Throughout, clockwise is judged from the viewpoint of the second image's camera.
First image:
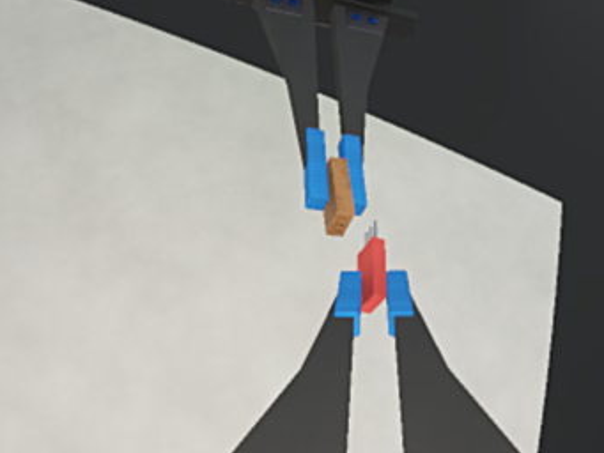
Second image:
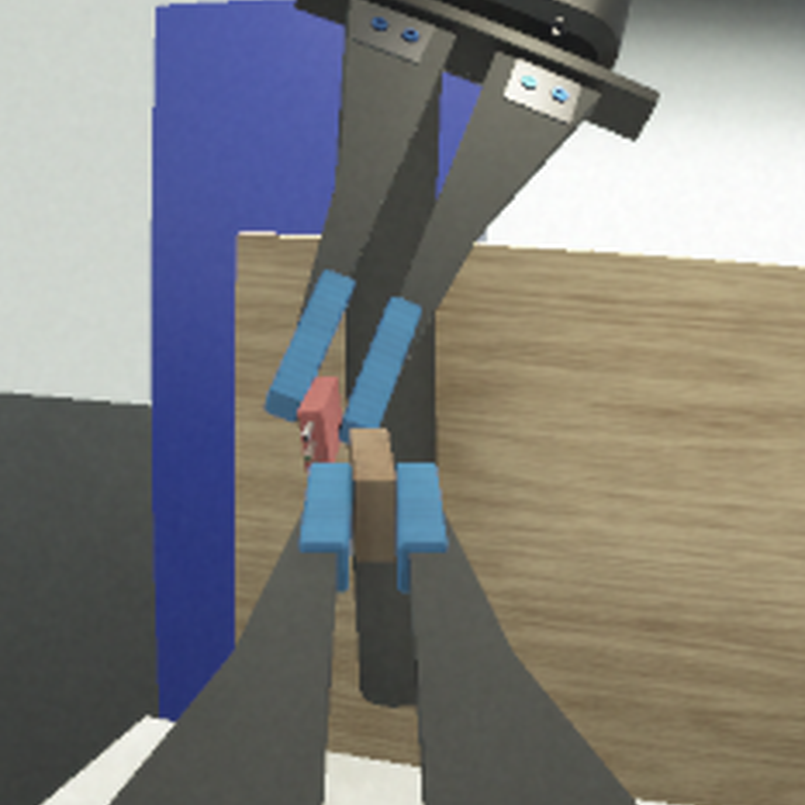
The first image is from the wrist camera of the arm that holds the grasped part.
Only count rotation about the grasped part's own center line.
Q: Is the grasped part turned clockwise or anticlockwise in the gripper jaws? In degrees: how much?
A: 26.9 degrees anticlockwise
